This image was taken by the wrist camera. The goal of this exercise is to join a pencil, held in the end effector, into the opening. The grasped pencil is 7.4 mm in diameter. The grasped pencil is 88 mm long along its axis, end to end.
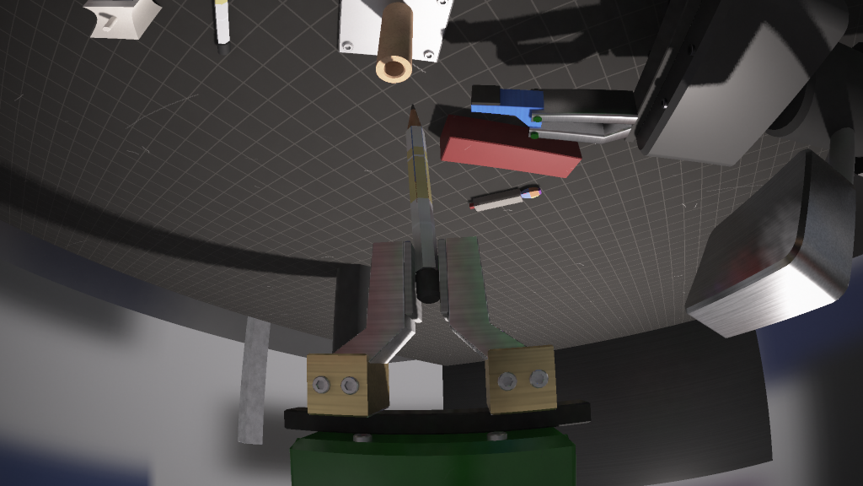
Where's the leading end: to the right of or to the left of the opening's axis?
Right
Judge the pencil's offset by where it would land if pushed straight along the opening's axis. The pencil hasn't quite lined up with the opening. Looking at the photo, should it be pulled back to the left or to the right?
It should be pulled back to the left.
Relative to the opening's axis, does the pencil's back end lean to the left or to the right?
Right
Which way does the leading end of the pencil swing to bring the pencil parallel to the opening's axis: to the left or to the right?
Right
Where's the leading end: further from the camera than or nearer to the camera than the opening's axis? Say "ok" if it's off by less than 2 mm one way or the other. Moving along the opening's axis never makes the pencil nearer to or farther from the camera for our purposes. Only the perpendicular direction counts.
Further
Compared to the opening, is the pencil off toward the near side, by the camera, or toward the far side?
Toward the far side, 9.5 mm.
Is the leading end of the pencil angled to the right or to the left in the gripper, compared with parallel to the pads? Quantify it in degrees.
Left, 4°
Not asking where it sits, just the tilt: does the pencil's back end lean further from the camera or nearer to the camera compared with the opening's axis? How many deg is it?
Nearer, 7°
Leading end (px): [412, 104]
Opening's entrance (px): [393, 69]
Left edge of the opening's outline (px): [383, 69]
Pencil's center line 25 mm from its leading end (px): [416, 144]
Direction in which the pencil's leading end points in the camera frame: [-0.08, -0.84, 0.54]
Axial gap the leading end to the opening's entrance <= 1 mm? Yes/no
No
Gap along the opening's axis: 11.3 mm
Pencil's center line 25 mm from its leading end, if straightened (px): [412, 150]
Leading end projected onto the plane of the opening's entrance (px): [412, 86]
